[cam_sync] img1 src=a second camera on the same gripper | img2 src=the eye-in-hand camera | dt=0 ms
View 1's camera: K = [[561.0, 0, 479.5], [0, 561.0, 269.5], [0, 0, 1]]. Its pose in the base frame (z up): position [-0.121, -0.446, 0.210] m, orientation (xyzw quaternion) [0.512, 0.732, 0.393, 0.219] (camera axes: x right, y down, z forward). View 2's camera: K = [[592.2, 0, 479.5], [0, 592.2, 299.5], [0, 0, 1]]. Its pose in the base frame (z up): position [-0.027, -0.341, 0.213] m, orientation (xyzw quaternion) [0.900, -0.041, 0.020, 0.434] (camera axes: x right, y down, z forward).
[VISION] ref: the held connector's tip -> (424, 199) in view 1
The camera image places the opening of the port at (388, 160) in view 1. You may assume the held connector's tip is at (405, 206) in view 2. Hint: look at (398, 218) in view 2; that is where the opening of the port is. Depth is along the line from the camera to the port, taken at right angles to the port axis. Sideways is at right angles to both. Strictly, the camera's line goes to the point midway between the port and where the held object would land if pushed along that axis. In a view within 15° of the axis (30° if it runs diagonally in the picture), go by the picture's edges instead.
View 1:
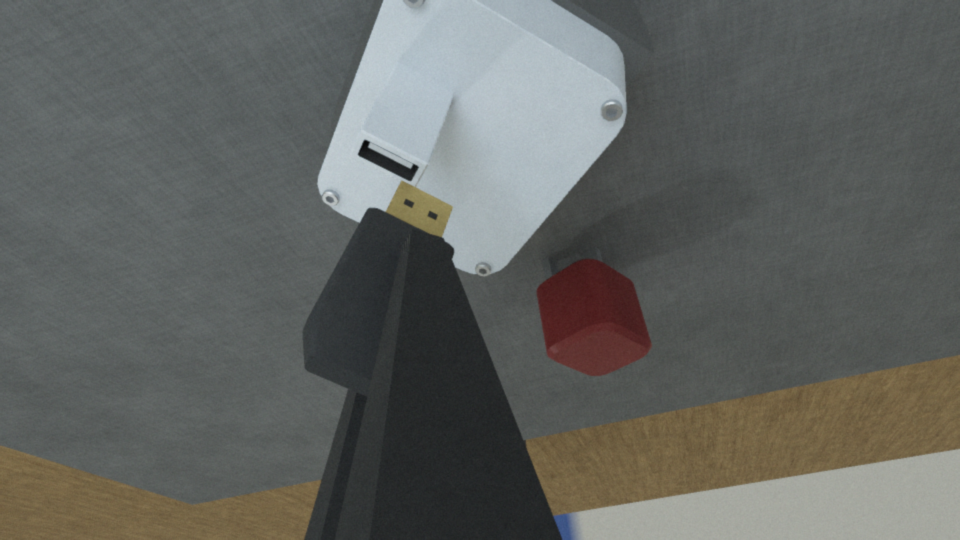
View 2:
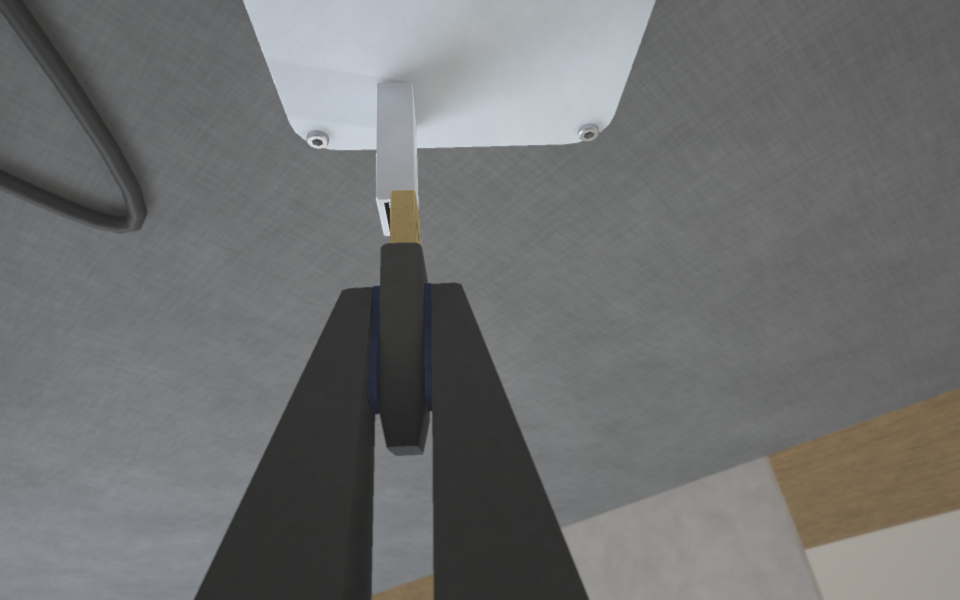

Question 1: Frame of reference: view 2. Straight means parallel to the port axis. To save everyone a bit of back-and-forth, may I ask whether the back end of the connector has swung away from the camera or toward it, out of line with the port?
Away
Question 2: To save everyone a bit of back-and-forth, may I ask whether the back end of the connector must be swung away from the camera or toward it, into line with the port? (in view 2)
Toward
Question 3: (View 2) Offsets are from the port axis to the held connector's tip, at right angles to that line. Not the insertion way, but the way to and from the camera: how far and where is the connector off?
10 mm too close to the camera
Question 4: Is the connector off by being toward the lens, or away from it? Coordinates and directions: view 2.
Toward the lens, 10 mm.
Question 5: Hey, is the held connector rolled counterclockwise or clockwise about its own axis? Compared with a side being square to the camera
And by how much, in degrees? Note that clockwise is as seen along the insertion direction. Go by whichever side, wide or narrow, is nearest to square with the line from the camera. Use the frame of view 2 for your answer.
counterclockwise, 6 deg
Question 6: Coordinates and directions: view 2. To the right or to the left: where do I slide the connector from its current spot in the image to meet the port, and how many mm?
To the left, 1 mm
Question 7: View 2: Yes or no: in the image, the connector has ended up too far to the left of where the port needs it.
No
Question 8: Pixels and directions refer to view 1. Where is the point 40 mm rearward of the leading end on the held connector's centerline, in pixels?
(359, 349)
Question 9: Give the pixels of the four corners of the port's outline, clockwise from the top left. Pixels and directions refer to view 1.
(364, 138), (419, 166), (411, 182), (357, 155)
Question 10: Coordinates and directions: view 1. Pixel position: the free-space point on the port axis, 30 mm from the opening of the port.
(341, 263)
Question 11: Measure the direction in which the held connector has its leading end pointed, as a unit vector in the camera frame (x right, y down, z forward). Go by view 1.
[0.19, -0.68, 0.70]
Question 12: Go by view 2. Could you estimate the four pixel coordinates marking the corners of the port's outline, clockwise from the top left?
(383, 202), (408, 201), (412, 232), (390, 233)
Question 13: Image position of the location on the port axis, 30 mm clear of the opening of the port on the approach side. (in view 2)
(400, 355)
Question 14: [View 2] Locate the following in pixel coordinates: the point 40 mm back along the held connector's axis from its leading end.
(405, 416)
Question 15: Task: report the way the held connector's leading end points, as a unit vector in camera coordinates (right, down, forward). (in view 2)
[-0.04, -0.93, 0.35]
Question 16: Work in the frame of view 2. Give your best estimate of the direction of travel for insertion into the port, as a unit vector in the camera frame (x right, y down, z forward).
[-0.06, -0.91, 0.40]
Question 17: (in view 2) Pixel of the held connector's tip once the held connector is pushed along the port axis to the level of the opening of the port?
(405, 190)
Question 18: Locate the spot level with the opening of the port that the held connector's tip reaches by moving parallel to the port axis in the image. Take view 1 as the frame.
(427, 189)
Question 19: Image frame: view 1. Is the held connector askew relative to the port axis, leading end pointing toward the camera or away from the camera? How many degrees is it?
away, 1 deg
